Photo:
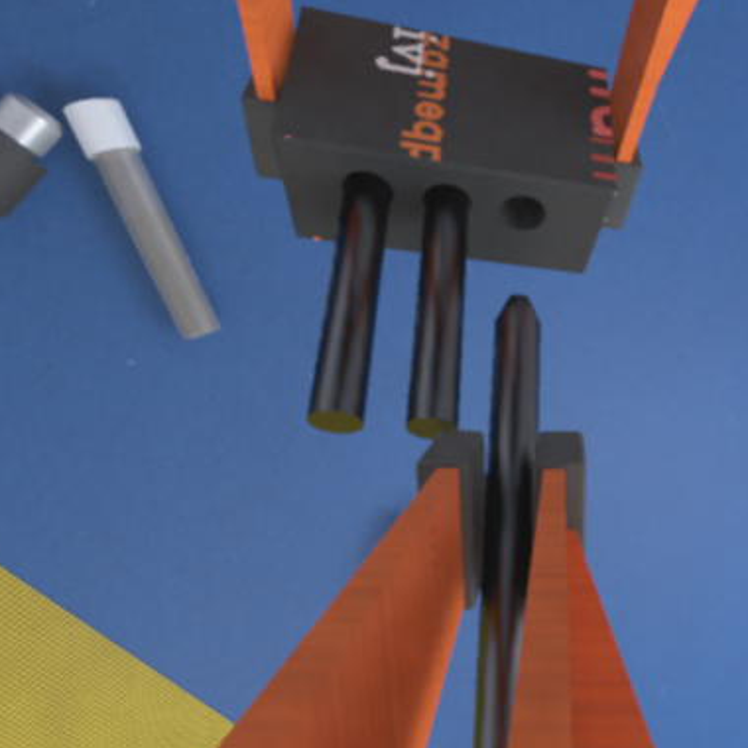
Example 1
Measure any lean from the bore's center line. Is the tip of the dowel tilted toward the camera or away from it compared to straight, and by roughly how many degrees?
Toward the camera, 5°

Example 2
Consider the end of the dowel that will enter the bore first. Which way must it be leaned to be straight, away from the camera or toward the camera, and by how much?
Away from the camera, 5°

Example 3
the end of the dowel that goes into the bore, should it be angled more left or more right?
left

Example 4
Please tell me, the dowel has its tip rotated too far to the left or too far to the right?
Too far to the right.

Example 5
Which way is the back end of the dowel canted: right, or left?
It's canted left.

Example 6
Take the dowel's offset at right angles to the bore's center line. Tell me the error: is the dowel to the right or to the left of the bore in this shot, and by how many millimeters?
To the left, 0.7 millimeters

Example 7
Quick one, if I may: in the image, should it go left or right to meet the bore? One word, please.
right

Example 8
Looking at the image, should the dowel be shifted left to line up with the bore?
No
